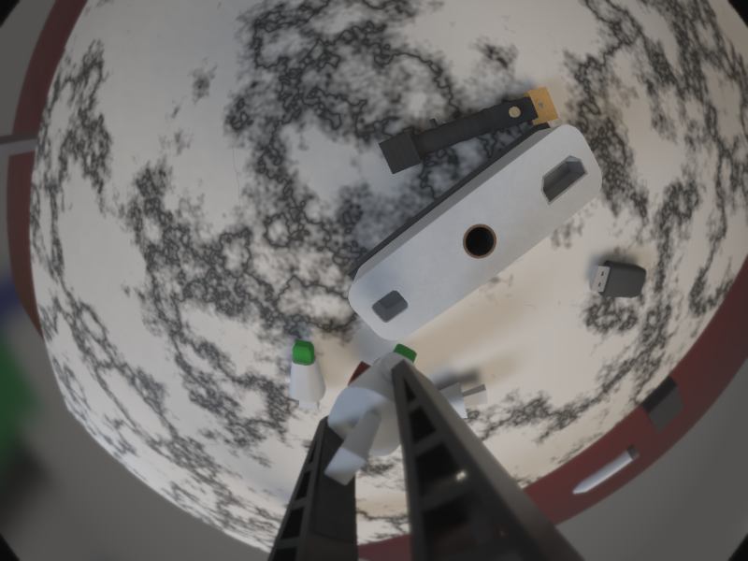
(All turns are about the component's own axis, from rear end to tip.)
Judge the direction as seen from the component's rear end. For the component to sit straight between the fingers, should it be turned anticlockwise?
no

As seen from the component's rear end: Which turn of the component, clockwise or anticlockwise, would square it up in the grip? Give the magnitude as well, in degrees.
21° clockwise
